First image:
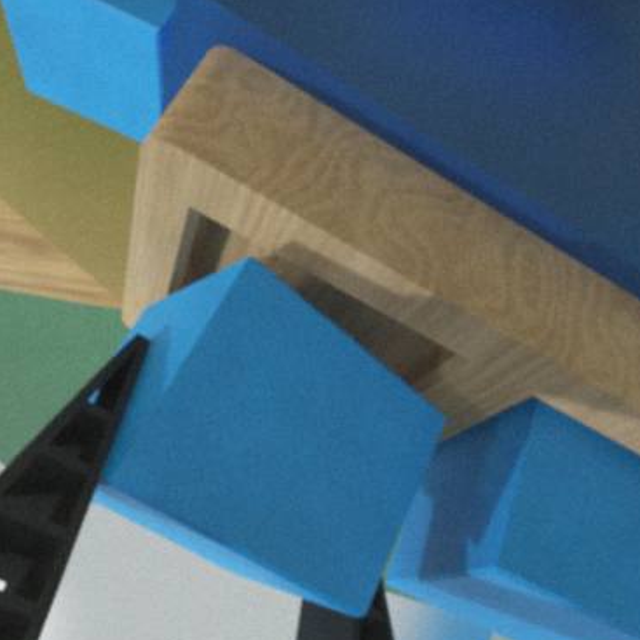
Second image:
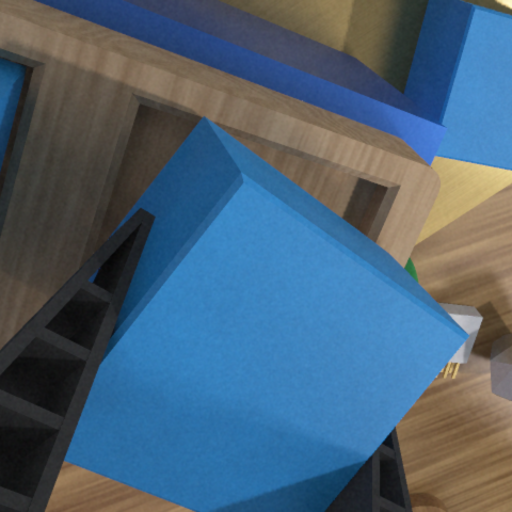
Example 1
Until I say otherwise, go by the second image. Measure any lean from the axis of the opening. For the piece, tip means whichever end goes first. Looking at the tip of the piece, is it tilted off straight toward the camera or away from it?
Away

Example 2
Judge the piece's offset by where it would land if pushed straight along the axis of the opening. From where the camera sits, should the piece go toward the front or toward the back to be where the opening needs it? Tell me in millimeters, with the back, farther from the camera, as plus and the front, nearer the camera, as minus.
-2.3 mm

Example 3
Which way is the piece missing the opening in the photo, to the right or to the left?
It's missing it to the left.

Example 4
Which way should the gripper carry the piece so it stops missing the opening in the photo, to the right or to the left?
It should carry it to the right.

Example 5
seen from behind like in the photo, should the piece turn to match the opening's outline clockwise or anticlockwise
anticlockwise

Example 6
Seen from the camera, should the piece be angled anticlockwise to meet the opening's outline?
Yes

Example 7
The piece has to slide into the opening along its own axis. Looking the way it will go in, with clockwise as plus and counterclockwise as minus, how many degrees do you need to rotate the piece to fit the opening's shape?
-19°

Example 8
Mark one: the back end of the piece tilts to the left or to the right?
right

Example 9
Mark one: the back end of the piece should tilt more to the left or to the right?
left
